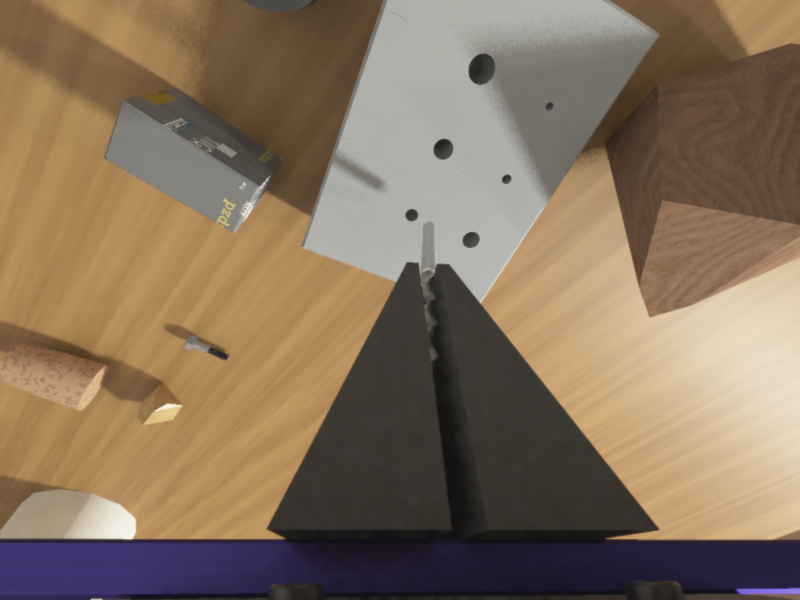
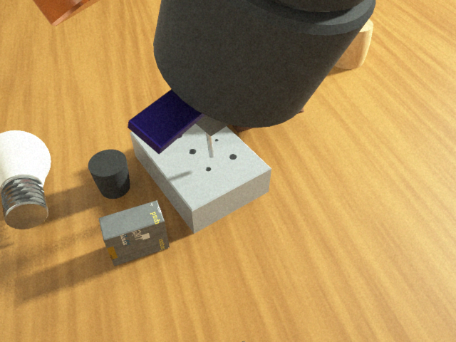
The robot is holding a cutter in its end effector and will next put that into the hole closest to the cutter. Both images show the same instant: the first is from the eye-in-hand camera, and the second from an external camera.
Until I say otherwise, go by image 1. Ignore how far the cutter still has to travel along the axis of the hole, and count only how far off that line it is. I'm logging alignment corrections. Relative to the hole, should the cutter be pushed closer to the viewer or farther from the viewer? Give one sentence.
It should be pushed closer to the viewer.
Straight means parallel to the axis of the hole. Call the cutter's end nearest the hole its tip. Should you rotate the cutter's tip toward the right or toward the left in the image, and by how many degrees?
Toward the left, 6°
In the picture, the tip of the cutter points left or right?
right
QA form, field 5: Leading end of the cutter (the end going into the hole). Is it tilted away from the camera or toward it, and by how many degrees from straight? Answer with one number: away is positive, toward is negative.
2°
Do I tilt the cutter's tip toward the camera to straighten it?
Yes.
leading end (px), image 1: (429, 227)
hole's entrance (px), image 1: (411, 215)
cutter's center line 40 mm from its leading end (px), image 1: (428, 304)
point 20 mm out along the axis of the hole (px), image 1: (416, 243)
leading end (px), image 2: (211, 156)
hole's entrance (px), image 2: (208, 169)
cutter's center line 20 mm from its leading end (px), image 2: (209, 136)
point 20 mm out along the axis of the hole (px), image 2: (207, 148)
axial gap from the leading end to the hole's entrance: 9 mm
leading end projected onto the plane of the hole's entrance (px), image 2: (212, 165)
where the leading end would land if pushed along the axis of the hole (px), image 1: (426, 215)
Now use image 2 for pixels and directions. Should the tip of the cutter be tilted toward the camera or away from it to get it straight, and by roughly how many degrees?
Toward the camera, 5°
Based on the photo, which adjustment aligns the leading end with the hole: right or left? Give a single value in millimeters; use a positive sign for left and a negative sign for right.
+3
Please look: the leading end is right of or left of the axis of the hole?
right
